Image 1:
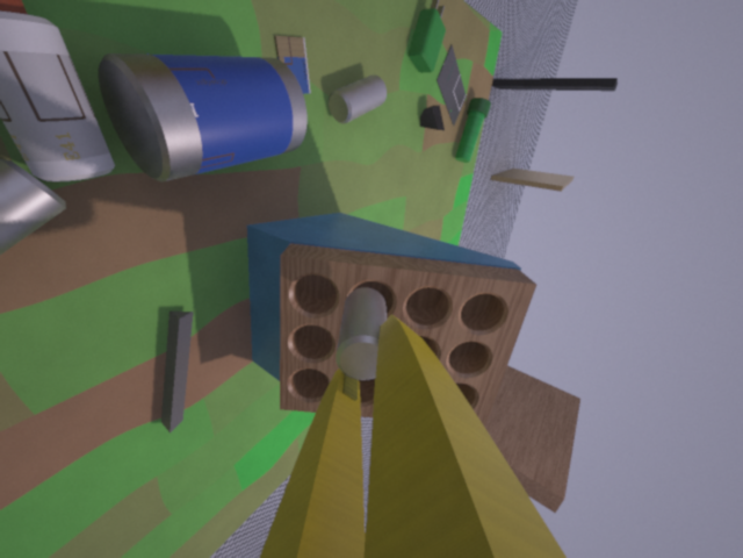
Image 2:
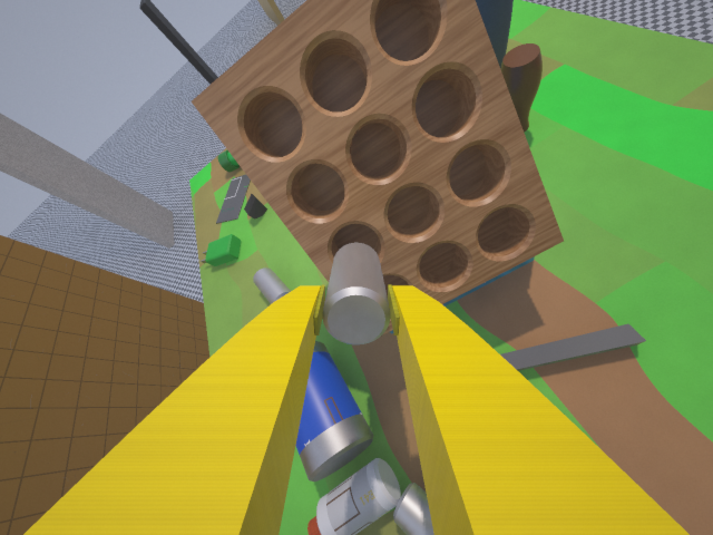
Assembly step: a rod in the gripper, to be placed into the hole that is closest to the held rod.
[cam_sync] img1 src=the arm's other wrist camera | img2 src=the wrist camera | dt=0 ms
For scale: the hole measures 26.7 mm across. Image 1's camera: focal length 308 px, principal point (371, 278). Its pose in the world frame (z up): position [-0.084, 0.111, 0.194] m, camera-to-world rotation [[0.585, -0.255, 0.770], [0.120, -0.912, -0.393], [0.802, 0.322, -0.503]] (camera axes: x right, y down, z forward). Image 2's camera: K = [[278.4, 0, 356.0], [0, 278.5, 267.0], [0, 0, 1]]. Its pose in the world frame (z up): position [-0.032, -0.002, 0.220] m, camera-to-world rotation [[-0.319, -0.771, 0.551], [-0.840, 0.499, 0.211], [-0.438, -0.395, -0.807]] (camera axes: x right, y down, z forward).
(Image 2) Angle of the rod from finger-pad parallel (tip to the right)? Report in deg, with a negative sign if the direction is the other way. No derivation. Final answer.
0

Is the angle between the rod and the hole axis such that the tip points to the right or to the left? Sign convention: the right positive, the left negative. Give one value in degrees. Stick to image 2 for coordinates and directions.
0

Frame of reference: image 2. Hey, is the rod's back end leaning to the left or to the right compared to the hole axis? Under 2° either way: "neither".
neither

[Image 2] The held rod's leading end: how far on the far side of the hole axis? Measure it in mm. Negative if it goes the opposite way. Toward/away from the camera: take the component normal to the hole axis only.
4.8

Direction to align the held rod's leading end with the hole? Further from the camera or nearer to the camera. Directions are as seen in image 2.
Nearer

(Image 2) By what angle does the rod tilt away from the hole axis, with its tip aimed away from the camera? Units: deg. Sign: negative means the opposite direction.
0
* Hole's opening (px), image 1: (371, 302)
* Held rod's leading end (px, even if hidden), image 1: (365, 304)
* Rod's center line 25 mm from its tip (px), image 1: (364, 327)
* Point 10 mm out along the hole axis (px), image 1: (371, 310)
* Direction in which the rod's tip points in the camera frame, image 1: [0.00, -0.40, 0.92]
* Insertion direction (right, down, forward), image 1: [0.00, -0.40, 0.92]
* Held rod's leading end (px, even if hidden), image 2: (356, 263)
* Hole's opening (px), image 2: (356, 249)
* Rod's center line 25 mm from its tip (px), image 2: (356, 285)
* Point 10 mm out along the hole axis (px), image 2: (356, 255)
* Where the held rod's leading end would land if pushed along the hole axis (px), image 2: (356, 257)
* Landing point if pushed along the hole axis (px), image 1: (365, 298)
